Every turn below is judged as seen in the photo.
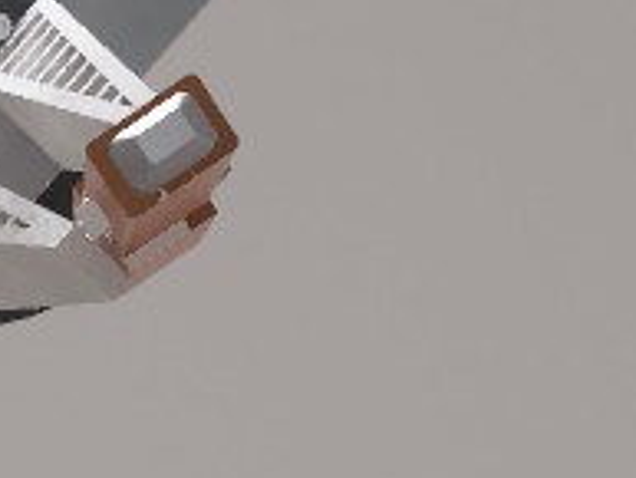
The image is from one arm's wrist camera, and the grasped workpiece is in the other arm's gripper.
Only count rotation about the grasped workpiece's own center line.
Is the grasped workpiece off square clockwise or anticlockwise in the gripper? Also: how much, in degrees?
14 degrees clockwise
